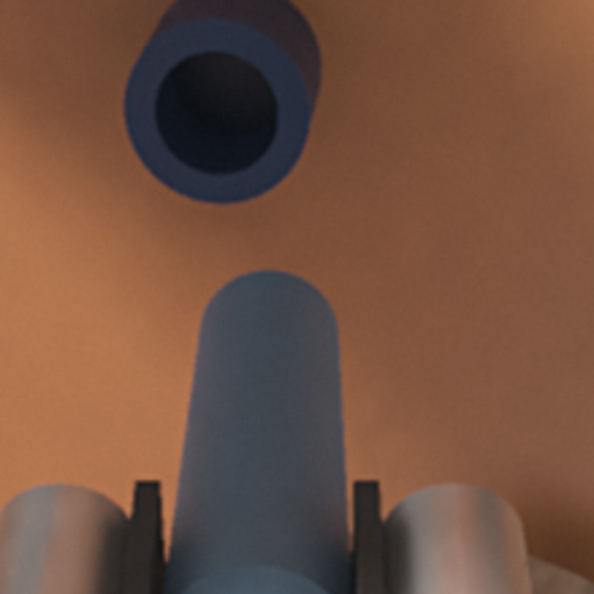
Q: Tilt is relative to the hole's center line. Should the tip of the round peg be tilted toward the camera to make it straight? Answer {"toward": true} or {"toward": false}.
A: {"toward": true}
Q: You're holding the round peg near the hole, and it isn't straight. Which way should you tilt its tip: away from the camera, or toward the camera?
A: toward
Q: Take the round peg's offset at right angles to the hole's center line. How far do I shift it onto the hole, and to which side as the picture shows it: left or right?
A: 12.6 mm to the left
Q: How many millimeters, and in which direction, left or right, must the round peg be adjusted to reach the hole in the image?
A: 12.6 mm, left
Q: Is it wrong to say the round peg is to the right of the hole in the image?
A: No
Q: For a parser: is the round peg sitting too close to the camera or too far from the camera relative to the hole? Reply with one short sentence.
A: It is too far from the camera.
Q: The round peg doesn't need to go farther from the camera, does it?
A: No, it doesn't.
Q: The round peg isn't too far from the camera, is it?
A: Yes, it is.
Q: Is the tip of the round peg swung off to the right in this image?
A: No.
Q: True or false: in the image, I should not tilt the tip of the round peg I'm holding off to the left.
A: True
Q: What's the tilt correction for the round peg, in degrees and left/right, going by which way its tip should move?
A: 4° right
